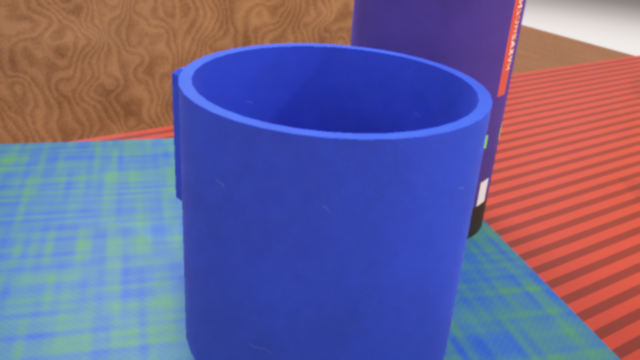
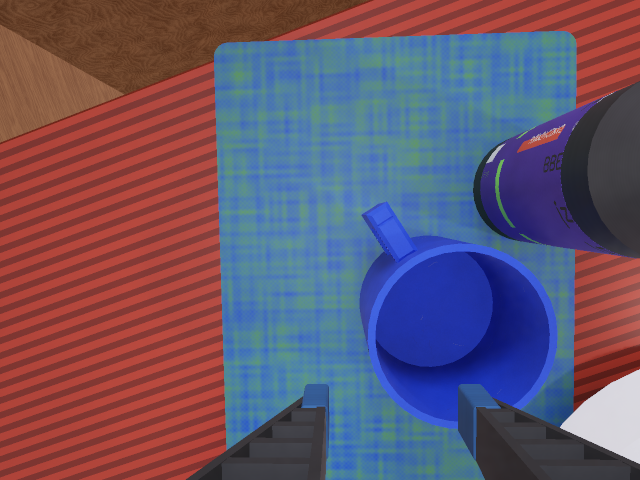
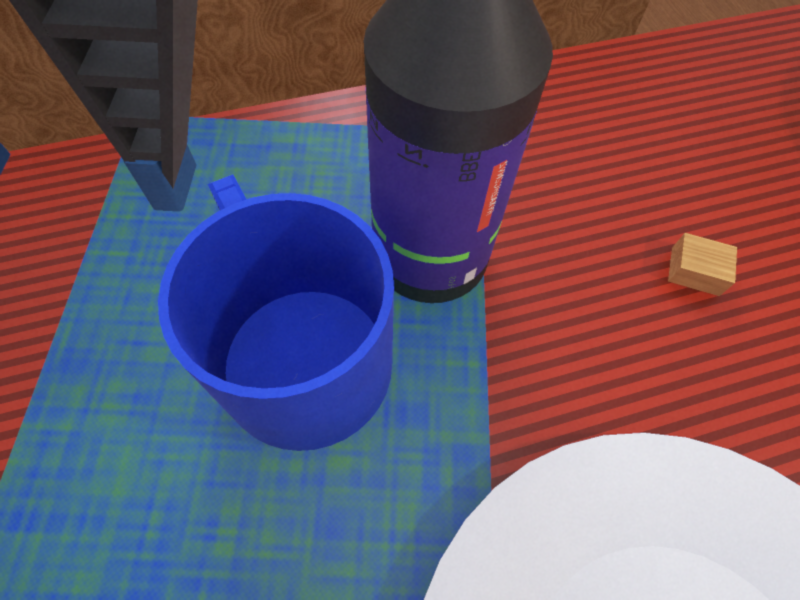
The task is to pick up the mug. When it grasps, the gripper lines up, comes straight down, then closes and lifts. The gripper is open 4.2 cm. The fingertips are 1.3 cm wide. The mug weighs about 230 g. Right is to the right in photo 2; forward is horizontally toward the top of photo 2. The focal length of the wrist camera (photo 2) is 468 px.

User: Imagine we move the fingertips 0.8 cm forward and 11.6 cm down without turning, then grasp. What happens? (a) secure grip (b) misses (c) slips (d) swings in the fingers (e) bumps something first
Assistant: a

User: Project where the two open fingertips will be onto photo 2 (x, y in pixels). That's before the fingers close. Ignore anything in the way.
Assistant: (332, 311) and (406, 311)
